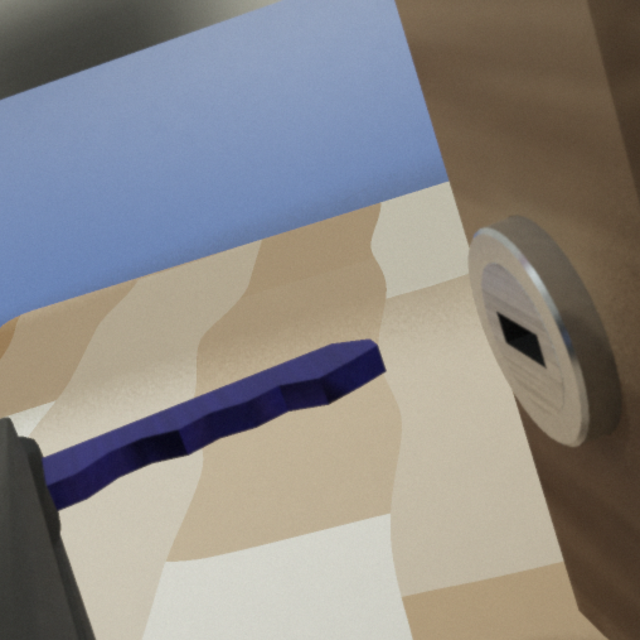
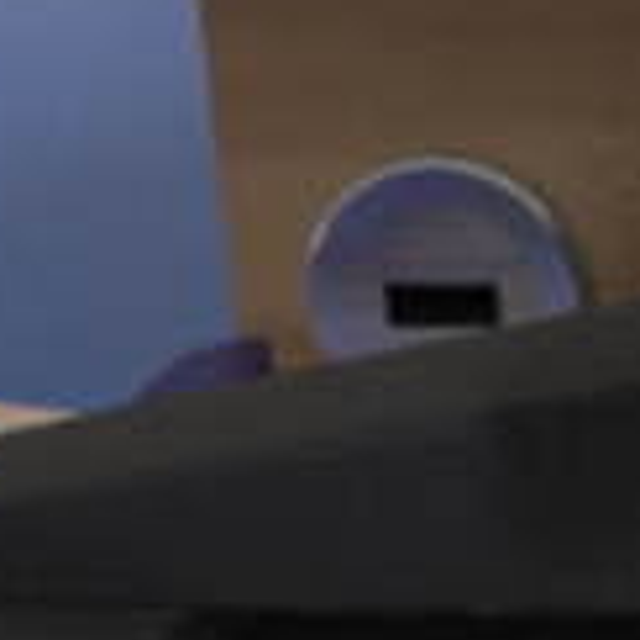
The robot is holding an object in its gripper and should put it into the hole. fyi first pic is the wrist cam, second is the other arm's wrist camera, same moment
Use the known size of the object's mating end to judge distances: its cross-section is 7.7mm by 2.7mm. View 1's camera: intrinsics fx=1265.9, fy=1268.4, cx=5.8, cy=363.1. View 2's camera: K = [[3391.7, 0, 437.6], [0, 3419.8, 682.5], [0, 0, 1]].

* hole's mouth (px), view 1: (521,338)
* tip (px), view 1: (378,354)
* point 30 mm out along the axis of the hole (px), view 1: (184,469)
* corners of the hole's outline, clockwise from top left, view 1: (496,310), (537,334), (547,369), (506,342)
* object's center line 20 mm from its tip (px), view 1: (174,434)
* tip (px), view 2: (254,359)
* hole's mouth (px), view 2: (442,304)
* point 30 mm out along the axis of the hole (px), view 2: (300,454)
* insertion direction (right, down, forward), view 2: [0.28, -0.39, 0.88]
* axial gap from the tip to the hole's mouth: 9 mm
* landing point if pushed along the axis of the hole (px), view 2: (299,316)
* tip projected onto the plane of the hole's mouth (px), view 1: (475,316)
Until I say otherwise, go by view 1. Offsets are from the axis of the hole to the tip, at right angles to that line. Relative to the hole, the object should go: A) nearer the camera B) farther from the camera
A
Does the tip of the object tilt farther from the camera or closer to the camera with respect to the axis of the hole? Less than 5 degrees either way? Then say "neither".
neither
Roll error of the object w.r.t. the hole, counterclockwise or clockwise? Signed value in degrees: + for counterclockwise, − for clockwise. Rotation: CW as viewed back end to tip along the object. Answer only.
1
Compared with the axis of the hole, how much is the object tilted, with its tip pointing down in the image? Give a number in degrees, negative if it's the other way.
0
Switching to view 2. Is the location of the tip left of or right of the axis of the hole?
left
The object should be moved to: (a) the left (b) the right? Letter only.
b
